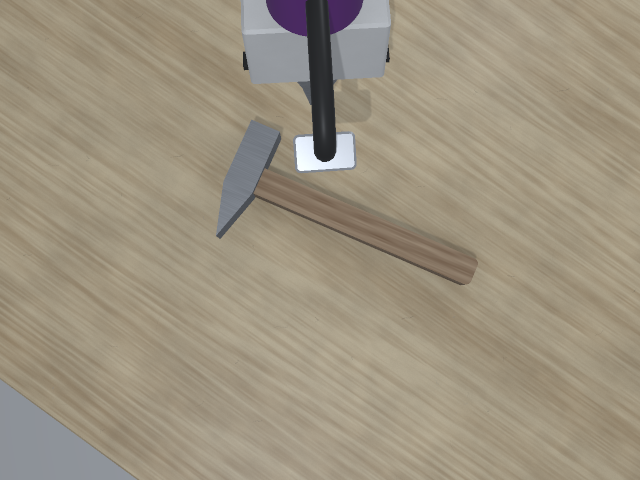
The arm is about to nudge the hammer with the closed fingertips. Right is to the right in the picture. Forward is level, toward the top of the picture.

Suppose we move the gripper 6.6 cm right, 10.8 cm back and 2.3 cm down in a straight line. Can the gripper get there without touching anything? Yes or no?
Yes
